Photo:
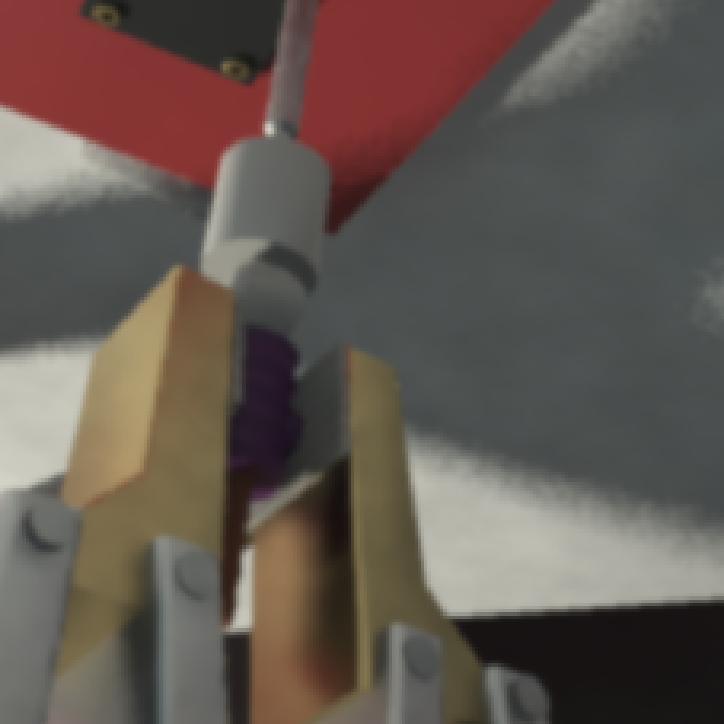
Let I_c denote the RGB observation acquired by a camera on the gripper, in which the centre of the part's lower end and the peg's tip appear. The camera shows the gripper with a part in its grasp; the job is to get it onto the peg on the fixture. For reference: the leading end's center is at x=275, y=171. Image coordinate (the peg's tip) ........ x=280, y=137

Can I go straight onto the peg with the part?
Yes. It's lined up and straight, so guide it straight on.
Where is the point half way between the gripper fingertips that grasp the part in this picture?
x=245, y=362
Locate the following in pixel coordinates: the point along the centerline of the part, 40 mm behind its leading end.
x=235, y=421
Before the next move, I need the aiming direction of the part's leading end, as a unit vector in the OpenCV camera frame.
[0.12, -0.77, 0.63]
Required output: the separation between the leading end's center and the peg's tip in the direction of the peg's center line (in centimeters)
0.6 cm
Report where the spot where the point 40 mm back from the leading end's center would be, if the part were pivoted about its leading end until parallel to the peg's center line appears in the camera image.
x=235, y=422
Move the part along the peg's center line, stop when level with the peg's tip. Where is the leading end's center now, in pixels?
x=281, y=137
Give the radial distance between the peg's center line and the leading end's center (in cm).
0.0 cm
